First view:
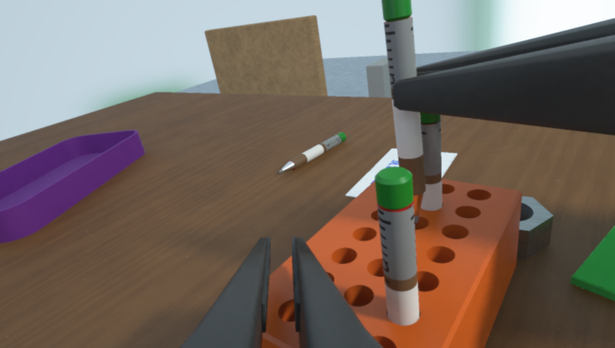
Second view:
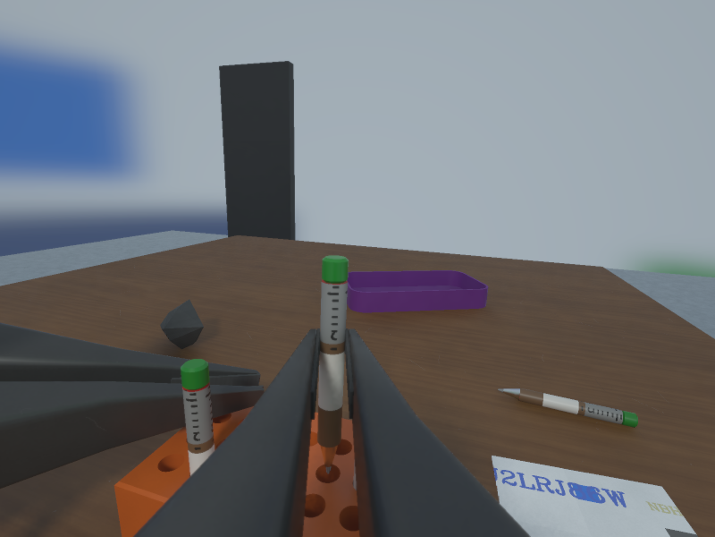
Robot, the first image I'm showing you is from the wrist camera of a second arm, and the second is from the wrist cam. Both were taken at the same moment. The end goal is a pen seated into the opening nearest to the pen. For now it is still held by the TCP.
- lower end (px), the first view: (416, 222)
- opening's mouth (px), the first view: (416, 222)
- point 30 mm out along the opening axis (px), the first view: (413, 154)
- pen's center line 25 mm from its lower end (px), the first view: (411, 166)
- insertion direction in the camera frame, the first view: [0.16, 0.90, 0.42]
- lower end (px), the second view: (328, 472)
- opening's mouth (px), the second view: (328, 473)
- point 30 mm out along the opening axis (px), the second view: (328, 405)
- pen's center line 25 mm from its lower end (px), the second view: (330, 415)
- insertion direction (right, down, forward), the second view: [-0.03, 0.97, 0.23]
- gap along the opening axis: 0.2 mm
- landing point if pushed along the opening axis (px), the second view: (328, 473)
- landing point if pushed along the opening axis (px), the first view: (416, 222)

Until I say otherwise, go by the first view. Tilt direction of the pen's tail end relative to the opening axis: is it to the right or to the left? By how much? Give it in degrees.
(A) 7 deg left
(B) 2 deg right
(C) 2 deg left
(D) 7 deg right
C

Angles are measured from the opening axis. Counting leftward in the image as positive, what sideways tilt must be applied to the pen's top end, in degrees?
-2°

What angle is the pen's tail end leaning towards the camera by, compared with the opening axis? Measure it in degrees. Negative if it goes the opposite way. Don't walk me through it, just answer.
-1
